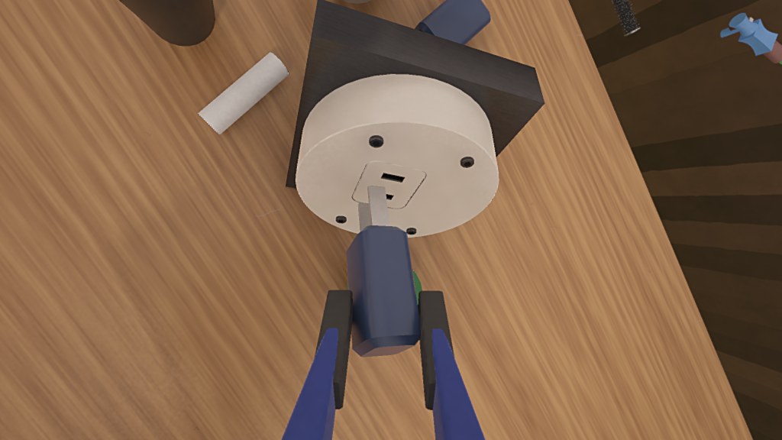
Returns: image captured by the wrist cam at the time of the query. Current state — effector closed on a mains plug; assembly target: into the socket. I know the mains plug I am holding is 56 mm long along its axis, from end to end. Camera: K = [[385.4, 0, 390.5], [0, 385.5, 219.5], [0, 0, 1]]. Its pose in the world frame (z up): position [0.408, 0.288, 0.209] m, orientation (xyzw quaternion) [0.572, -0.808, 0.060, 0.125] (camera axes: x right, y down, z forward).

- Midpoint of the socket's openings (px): (387, 187)
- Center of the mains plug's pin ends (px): (370, 195)
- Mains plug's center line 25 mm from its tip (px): (377, 257)
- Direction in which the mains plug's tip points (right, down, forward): [-0.11, -0.89, 0.44]
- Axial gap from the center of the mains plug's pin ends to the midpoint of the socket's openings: 4 mm
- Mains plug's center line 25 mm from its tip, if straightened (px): (368, 256)
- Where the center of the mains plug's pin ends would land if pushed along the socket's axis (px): (371, 186)
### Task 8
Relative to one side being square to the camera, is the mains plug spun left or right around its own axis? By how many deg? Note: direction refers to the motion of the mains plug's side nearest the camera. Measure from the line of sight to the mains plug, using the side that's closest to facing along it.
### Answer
20 degrees right
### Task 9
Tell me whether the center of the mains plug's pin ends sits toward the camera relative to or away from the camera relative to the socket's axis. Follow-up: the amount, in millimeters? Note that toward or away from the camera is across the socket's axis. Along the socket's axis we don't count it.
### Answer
0 mm
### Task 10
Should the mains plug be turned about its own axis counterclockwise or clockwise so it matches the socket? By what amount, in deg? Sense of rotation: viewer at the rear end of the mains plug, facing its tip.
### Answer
1 degree counterclockwise
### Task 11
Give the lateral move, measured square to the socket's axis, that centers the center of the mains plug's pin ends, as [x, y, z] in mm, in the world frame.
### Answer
[-2.2, -5.6, 1.4]
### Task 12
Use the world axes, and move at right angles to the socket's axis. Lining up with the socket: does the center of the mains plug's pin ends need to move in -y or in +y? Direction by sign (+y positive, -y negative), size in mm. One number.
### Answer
-6
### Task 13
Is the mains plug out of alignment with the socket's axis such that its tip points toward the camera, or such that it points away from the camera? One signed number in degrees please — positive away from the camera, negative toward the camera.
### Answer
-4
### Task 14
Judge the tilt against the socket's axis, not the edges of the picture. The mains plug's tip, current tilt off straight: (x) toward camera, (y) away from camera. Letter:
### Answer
x
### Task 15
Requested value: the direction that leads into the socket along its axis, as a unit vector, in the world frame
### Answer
[0.75, -0.42, -0.52]
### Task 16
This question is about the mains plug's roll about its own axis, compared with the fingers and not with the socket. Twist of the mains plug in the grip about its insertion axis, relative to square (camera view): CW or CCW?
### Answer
CW
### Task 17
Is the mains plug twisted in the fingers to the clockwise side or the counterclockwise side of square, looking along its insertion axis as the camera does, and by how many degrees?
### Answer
the clockwise side, 19 degrees
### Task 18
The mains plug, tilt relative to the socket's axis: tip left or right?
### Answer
Left
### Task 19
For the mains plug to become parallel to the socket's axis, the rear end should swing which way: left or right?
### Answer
Left
